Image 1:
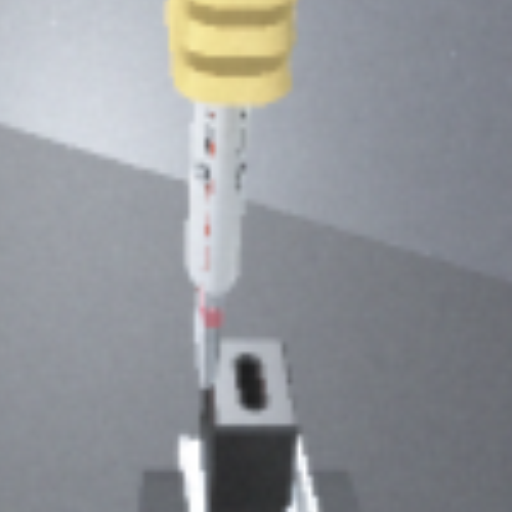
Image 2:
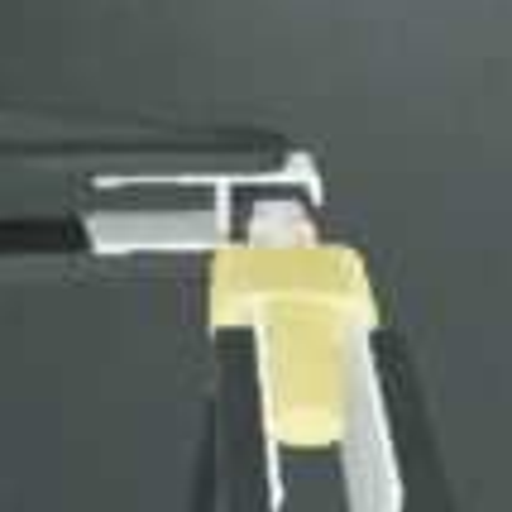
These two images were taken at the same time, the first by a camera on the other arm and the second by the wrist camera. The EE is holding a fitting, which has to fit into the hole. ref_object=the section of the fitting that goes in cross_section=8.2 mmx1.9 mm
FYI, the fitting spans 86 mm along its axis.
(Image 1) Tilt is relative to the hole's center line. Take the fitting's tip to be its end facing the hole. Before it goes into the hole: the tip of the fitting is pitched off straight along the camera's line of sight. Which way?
Away from the lens
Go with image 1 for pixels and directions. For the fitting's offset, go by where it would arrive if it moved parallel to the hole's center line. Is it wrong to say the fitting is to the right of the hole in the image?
Yes
